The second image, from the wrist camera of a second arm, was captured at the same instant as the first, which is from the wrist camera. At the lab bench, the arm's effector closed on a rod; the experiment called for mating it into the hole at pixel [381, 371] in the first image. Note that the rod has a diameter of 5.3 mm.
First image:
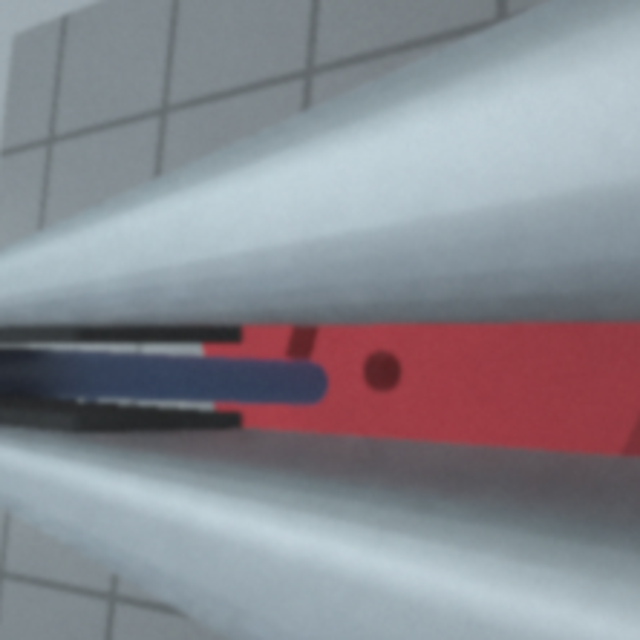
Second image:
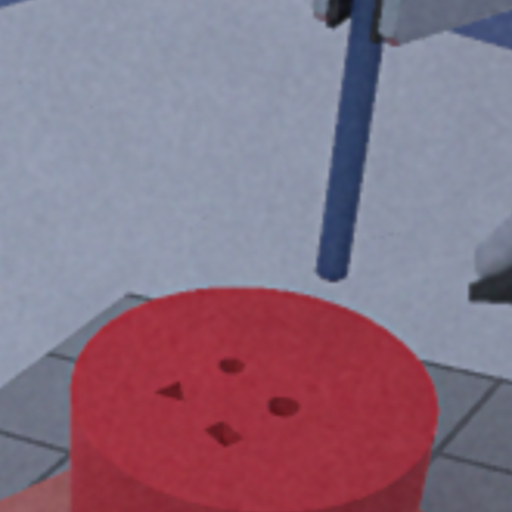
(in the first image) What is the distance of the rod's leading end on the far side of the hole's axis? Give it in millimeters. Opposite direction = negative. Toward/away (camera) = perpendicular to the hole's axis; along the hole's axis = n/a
-9
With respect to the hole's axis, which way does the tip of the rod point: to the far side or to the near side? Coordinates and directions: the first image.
far side
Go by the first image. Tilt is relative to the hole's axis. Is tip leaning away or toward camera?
away
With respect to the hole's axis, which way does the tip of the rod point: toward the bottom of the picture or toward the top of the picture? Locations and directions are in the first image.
down
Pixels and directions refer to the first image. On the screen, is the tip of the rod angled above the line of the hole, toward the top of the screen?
No
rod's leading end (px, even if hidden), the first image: (311, 383)
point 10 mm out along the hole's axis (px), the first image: (323, 371)
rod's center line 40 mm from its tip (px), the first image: (44, 373)
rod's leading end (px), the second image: (331, 275)
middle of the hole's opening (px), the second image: (283, 406)
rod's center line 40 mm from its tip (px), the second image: (367, 27)
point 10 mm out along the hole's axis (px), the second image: (289, 357)
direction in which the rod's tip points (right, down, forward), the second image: [-0.06, 0.76, 0.65]
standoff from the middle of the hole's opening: 22 mm
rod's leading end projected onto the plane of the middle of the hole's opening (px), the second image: (315, 384)
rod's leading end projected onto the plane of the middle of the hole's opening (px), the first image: (446, 382)
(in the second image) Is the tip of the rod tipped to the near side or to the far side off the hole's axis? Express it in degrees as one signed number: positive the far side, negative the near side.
-5
